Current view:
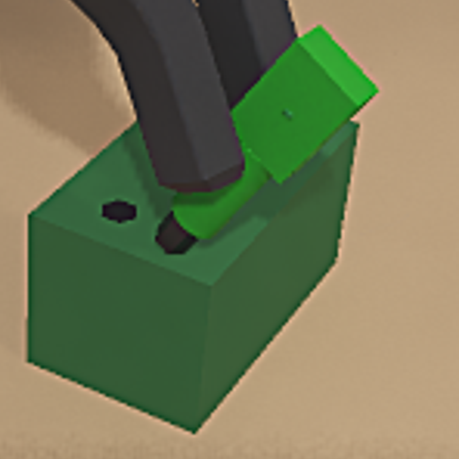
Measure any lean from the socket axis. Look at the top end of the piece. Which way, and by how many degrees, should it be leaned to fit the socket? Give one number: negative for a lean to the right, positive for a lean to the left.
+27°
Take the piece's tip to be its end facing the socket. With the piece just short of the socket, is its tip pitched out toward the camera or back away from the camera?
Back away from the camera
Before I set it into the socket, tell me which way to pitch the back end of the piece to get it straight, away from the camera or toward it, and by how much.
Away from the camera by 14°
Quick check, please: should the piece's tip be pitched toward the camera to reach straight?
Yes
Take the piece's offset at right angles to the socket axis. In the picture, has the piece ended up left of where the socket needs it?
No
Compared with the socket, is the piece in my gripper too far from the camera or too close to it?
It's too close to the camera.
